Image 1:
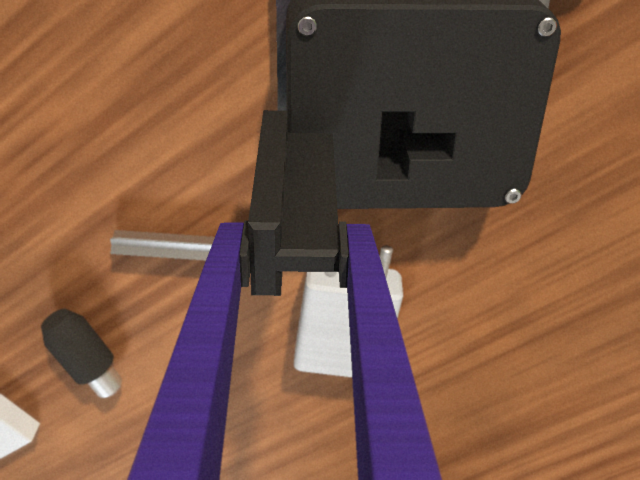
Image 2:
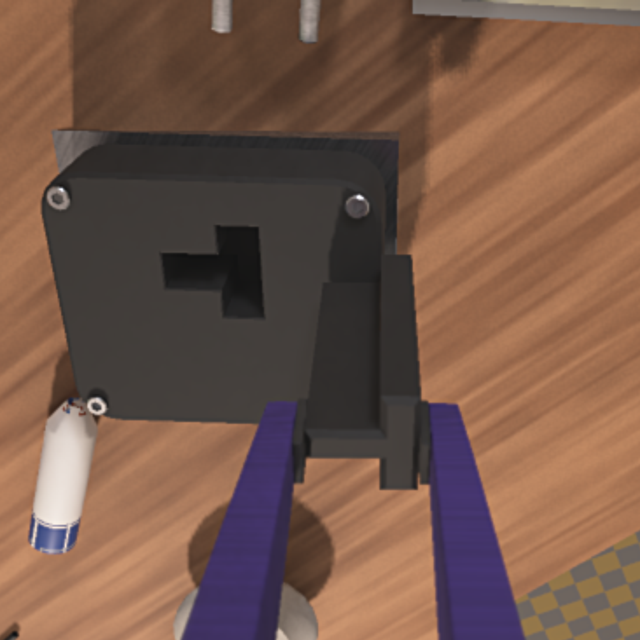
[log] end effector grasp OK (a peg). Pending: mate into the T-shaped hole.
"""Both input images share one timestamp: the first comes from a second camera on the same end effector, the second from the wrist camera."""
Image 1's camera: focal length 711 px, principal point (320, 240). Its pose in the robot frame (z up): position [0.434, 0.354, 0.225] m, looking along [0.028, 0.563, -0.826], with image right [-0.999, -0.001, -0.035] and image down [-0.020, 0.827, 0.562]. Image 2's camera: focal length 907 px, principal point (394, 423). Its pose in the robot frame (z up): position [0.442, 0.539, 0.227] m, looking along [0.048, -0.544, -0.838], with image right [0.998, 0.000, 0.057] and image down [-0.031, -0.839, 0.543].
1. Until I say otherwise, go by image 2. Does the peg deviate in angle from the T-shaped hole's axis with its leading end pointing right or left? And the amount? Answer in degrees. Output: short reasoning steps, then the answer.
Leading end at (367, 292)
50 mm back along its center line: (363, 407)
If it were straight, that would be at (352, 404)
The difference has a component of 11.4 px right
At about 5.27 px/mm, that's 11.4 / 5.27 = 2.2 mm
Its tail end leans asin(2.2 / 50) = 3° that way, so its leading end points left
Final answer: left, 3°
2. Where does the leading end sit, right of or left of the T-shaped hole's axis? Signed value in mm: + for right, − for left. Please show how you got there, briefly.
Leading end at (367, 292), T-shaped hole at (212, 272)
Gap along the axis ≈ 1.7 mm
Pushed straight in, it lands at (367, 289)
Its miss has a component of 153.5 px right
Scale that way ≈ 4.29 px/mm
Offset = 153.5 / 4.29 = 35.8 mm
Final answer: 35.8
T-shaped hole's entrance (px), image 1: (417, 146)
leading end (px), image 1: (298, 140)
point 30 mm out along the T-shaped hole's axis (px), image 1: (435, 197)
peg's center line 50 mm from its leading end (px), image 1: (295, 231)
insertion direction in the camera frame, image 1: [-0.05, -0.56, 0.82]
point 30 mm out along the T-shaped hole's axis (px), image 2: (183, 330)
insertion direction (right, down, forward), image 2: [0.03, -0.54, 0.84]
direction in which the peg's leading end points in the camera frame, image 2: [-0.01, -0.55, 0.83]
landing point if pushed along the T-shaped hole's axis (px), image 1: (298, 138)
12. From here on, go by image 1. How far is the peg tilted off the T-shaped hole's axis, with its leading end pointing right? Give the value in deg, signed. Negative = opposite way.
2
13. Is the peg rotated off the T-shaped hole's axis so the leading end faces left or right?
right
